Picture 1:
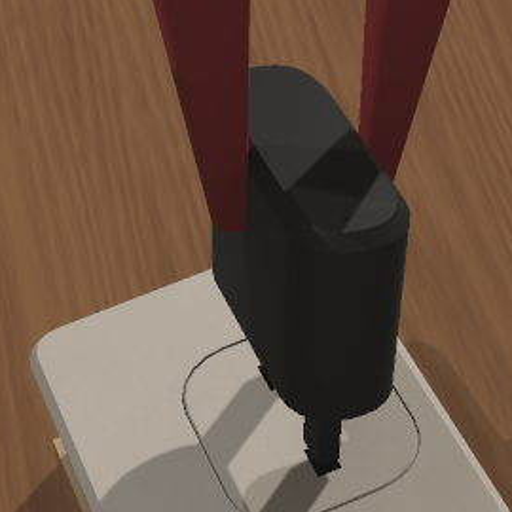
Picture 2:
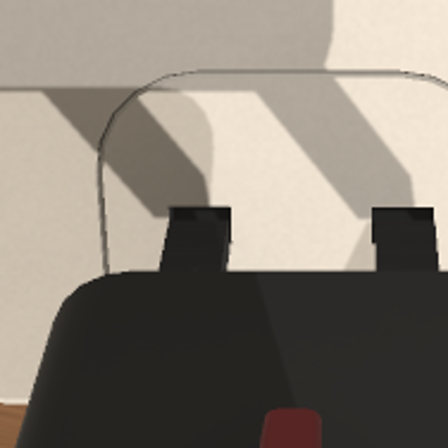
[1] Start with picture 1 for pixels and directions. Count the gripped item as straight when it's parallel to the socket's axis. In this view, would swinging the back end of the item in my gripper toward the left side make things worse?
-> No
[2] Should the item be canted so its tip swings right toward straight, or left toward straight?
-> Right
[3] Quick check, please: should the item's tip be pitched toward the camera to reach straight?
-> No
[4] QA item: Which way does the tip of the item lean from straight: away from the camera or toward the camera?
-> The tip leans 2° toward the camera.
